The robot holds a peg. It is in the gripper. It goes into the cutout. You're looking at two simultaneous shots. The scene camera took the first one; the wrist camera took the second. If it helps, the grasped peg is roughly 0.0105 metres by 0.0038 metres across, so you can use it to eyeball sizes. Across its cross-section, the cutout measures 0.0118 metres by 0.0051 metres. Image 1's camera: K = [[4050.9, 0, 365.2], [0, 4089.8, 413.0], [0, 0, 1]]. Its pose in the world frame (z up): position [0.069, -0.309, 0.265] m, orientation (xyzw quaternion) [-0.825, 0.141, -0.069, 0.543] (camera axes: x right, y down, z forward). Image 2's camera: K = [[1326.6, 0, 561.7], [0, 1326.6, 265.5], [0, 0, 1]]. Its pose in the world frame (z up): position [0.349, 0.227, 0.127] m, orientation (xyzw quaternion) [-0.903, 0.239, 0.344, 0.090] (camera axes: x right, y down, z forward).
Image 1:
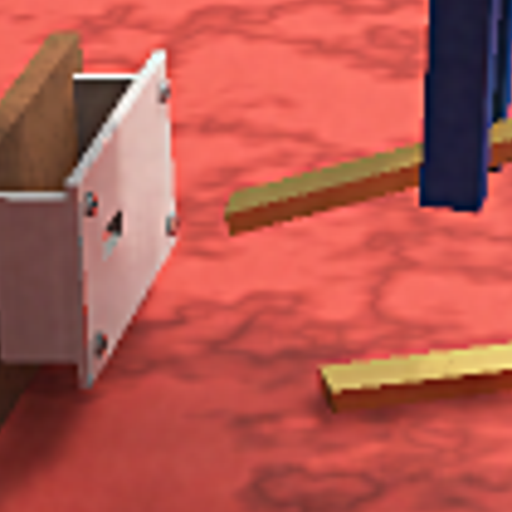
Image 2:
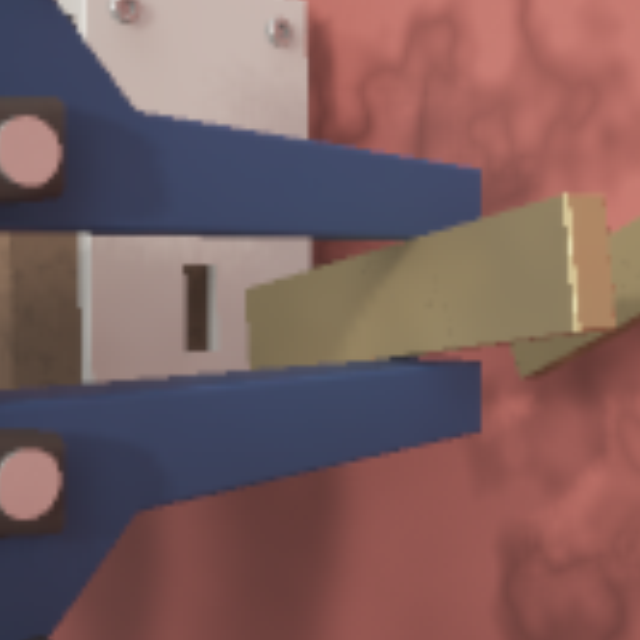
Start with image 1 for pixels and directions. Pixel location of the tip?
[230, 214]

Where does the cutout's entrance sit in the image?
[113, 233]

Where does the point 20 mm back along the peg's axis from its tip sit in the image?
[347, 183]

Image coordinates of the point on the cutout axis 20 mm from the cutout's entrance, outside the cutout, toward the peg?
[231, 236]

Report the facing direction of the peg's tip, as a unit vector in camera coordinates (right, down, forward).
[-0.95, 0.24, 0.19]

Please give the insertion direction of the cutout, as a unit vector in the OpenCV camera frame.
[-0.98, -0.03, 0.17]

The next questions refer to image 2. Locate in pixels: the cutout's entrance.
[201, 307]

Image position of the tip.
[261, 332]

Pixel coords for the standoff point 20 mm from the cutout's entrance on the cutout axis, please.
[292, 306]

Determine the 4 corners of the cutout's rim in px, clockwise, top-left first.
[183, 263], [216, 263], [218, 350], [185, 352]

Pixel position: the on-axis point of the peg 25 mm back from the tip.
[346, 314]

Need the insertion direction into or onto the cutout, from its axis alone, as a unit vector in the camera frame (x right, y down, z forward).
[-0.75, 0.03, 0.67]

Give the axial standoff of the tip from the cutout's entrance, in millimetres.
20.7

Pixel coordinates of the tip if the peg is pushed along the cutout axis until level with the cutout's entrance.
[168, 331]

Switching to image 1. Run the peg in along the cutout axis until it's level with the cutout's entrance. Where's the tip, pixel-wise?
[106, 211]

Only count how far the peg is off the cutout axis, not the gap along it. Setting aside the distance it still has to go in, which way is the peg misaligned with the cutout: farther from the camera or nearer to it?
Nearer

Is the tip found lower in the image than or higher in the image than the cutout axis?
Higher

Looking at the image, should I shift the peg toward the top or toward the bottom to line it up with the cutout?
Shift it toward the bottom of the image.

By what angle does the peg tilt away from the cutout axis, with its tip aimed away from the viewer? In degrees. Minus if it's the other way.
1

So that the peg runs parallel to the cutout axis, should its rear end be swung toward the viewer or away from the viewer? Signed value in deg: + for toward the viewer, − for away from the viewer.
-1

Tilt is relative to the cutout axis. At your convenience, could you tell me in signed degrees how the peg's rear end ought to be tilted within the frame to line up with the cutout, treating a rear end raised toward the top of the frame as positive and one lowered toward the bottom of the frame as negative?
-16°

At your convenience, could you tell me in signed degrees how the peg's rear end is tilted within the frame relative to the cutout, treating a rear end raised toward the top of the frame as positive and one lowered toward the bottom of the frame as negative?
+16°
